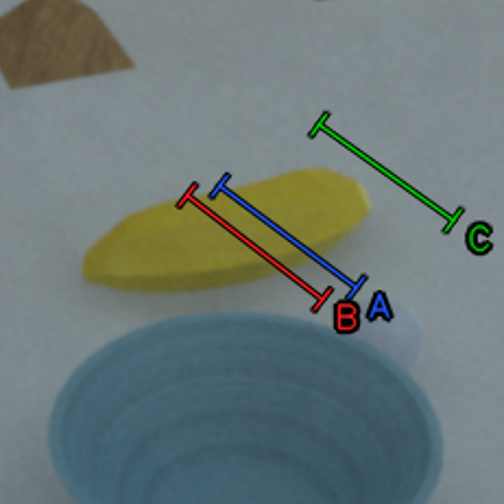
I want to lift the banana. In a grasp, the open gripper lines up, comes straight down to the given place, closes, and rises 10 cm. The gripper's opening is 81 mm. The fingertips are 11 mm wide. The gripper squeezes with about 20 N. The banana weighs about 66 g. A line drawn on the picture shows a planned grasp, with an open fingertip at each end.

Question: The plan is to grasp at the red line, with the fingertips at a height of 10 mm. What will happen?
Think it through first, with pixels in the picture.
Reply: Open fingertips: (187, 195) and (322, 299)
Way in: clear.
The fingers overlap it by 20 mm from their tips.
Width at the pads: 36 mm
Once gripped, the pads press on it about 10° from head-on.
Weight: about 66 g
Center of mass: (242, 231), 4 mm horizontally from the middle of where it's gripped
The pads can hold that.
Answer: It's held firmly, and lifts cleanly.
